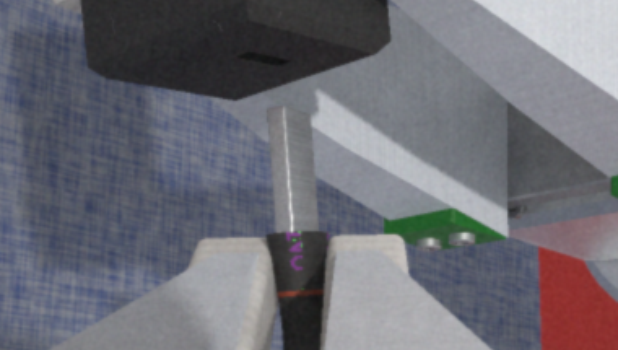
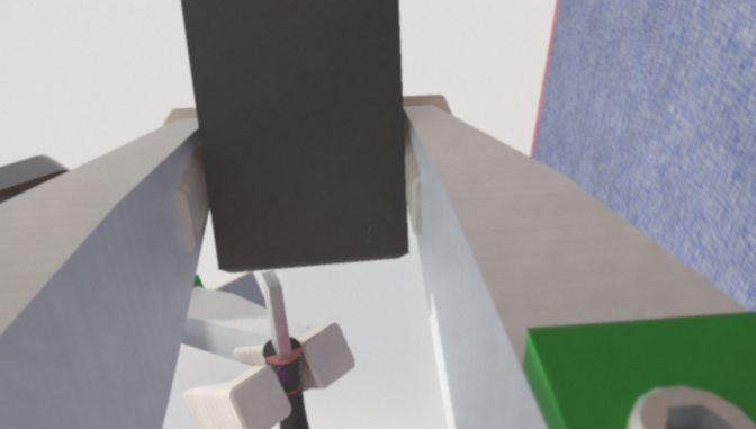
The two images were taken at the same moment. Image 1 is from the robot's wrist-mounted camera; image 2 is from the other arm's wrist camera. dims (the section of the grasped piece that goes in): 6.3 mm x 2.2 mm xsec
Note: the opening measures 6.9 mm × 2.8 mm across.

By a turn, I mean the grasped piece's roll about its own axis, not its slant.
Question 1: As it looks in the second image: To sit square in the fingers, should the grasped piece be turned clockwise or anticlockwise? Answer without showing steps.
Anticlockwise
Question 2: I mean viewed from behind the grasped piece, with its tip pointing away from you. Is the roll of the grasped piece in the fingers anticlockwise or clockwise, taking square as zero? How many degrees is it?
24° anticlockwise
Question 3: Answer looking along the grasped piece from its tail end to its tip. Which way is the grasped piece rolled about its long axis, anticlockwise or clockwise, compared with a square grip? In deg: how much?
24° anticlockwise
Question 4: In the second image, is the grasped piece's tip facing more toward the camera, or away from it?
Toward
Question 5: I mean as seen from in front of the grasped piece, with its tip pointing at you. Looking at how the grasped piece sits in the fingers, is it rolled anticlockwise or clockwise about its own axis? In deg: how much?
24° clockwise
